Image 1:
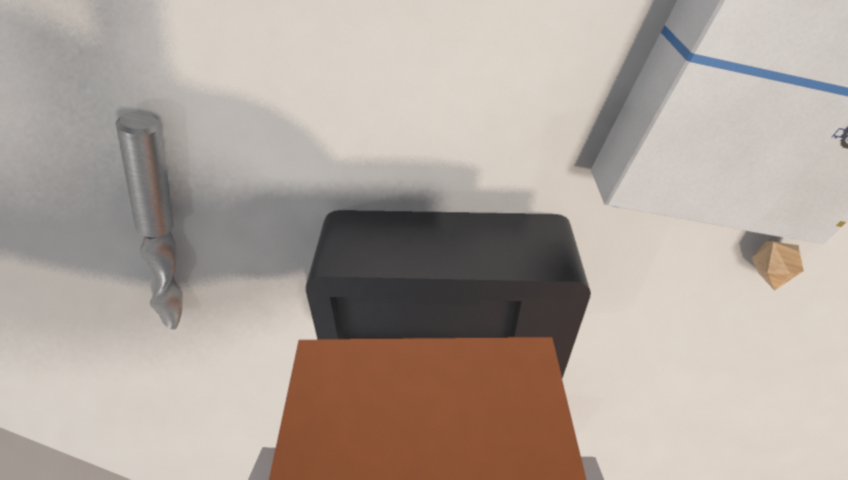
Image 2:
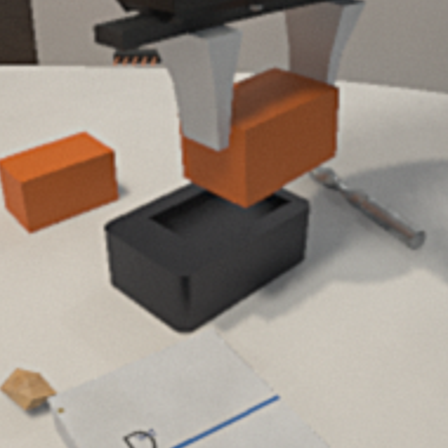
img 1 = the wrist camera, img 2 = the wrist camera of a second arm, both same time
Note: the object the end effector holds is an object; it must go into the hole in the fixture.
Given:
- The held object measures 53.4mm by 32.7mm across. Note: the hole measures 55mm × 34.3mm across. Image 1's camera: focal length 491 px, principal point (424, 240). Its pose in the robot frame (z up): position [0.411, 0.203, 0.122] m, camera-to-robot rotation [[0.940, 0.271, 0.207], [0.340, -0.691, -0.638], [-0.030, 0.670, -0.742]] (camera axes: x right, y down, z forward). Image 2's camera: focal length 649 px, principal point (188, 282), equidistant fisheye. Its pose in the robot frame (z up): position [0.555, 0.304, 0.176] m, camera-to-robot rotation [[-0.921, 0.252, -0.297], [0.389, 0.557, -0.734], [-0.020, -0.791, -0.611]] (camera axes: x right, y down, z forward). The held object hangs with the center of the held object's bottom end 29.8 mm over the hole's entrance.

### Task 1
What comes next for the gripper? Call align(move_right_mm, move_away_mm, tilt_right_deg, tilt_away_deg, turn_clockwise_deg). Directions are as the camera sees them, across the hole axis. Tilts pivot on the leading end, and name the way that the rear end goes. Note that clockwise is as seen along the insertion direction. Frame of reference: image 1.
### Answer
align(-0.4, 22.8, -2, -1, 0)
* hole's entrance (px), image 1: (425, 335)
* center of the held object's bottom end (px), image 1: (425, 379)
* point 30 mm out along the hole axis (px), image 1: (422, 428)
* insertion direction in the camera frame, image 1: [0.03, -0.67, 0.74]
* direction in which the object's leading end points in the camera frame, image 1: [-0.01, -0.68, 0.73]
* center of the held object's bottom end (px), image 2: (262, 166)
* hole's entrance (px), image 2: (221, 209)
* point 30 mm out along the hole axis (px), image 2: (221, 147)
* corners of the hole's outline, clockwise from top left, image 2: (147, 217), (236, 175), (292, 201), (203, 250)
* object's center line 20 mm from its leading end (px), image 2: (261, 119)
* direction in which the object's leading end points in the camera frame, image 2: [0.06, 0.78, 0.62]
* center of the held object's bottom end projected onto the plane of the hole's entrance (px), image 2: (259, 230)
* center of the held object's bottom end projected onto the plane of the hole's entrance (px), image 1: (428, 285)
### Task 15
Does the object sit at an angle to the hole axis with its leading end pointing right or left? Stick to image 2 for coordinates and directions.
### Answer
right
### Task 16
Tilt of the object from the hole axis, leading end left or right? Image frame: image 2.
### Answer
right
